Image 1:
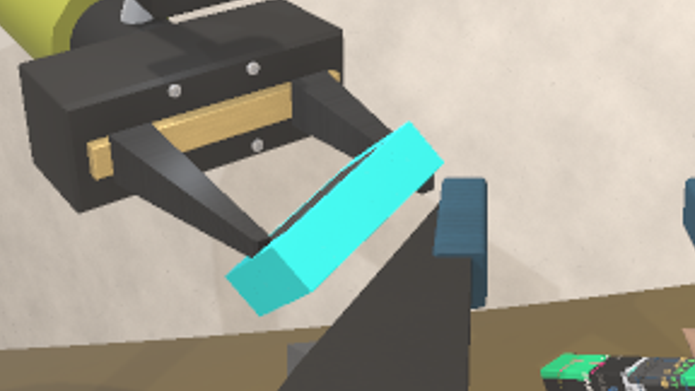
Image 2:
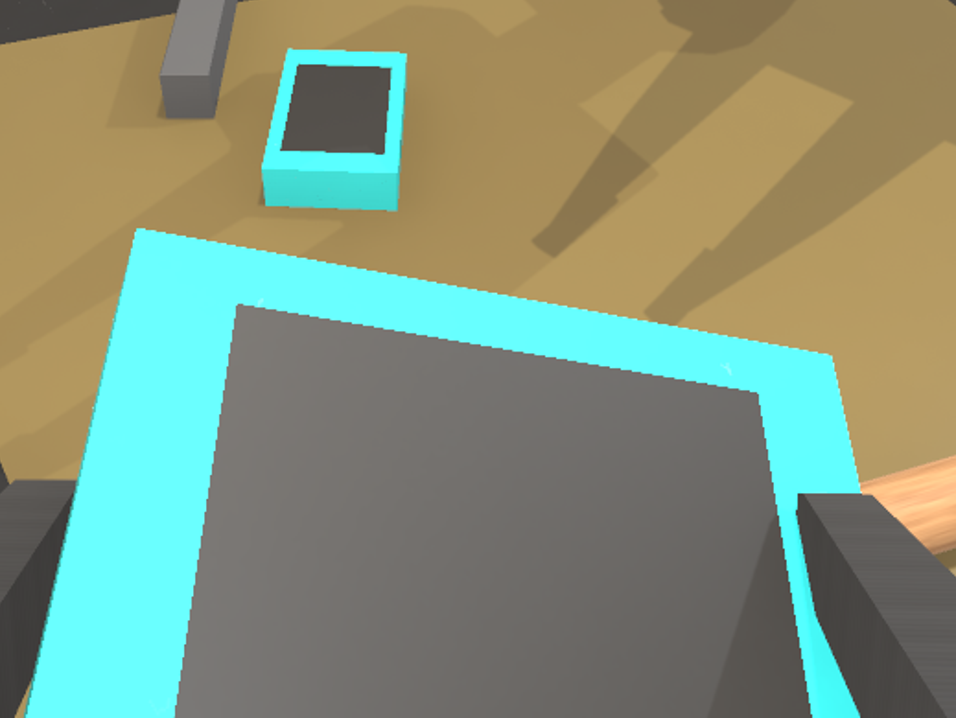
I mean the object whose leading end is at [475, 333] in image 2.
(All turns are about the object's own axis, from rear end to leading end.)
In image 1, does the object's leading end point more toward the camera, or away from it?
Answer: toward

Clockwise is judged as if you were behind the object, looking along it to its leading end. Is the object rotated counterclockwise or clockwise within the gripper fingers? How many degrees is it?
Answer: clockwise, 19.3°

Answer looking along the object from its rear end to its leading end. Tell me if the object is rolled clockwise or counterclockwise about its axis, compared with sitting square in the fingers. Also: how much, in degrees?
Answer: clockwise, 19.3°

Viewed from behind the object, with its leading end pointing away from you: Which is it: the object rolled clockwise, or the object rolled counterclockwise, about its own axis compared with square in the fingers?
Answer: clockwise
